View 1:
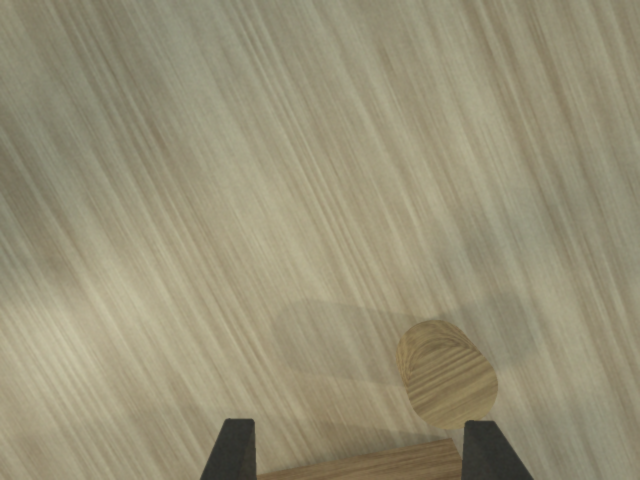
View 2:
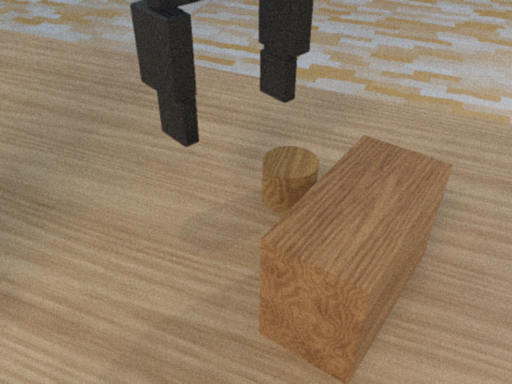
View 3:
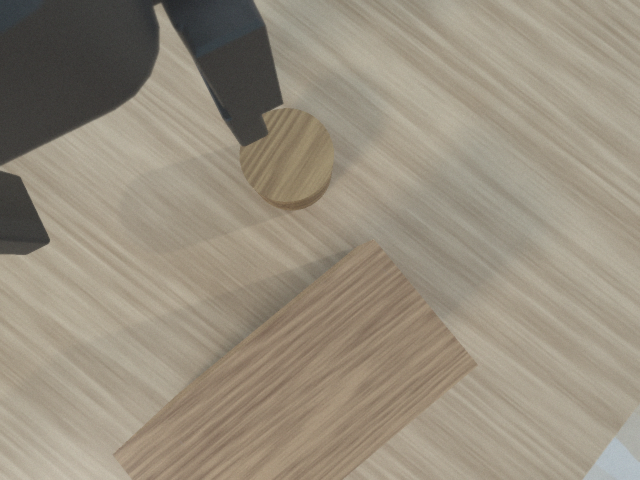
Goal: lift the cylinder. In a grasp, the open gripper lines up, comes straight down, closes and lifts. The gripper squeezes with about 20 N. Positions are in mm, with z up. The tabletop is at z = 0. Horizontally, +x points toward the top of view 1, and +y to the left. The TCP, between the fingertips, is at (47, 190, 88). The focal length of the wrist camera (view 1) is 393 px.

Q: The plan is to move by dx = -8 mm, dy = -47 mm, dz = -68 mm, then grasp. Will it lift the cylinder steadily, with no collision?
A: Yes.
